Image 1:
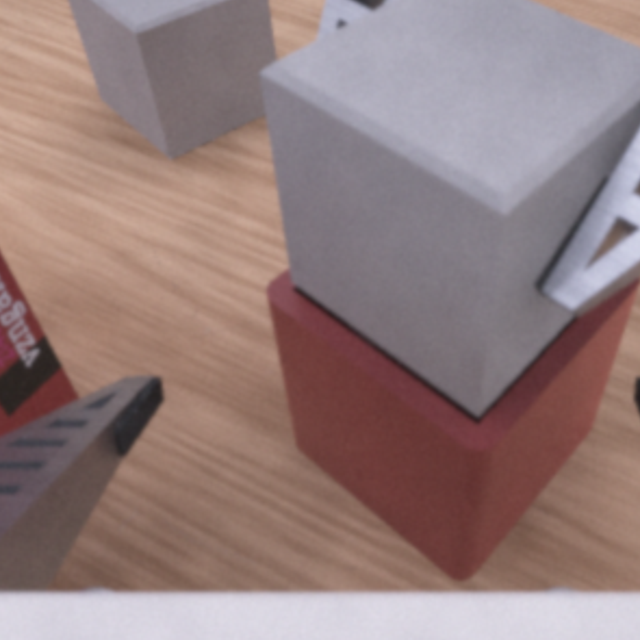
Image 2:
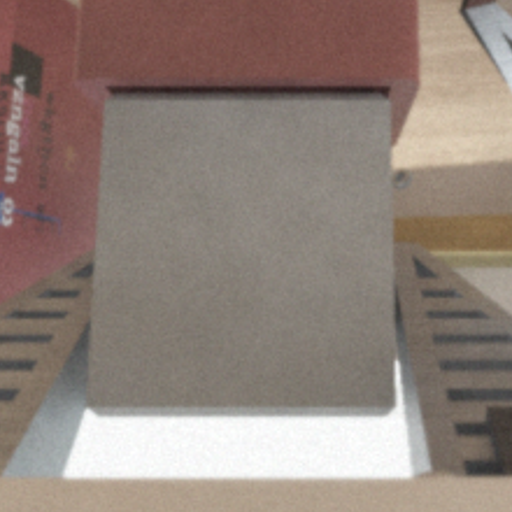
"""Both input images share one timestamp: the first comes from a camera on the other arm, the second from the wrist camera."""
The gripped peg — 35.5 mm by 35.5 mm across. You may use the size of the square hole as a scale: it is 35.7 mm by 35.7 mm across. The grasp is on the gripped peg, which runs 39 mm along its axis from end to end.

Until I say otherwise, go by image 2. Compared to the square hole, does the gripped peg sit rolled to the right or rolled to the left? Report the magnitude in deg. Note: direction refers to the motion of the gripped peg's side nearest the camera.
0 degrees
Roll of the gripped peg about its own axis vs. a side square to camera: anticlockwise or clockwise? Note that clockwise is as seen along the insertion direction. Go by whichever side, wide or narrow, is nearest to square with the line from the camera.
Anticlockwise
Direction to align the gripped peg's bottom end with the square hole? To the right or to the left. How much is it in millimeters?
0.0 mm
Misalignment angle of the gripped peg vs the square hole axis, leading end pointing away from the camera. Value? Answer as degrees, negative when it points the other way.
0
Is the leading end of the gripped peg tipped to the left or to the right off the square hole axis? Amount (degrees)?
0 degrees
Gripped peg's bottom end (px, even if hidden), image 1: [458, 280]
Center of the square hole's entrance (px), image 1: [458, 282]
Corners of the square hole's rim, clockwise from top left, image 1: [291, 289], [443, 175], [617, 275], [477, 425]
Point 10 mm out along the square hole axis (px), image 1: [461, 236]
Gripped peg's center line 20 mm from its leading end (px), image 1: [466, 181]
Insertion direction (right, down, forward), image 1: [-0.05, 0.69, 0.73]
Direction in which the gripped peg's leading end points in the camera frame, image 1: [-0.05, 0.69, 0.73]
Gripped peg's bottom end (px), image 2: [258, 123]
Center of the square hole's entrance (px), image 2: [258, 120]
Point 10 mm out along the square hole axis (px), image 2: [257, 188]
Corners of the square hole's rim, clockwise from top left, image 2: [104, 86], [391, 86], [374, 145], [159, 145]
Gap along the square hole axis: 0.6 mm
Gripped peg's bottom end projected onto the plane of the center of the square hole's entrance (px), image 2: [258, 120]
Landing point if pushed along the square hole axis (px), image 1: [458, 282]
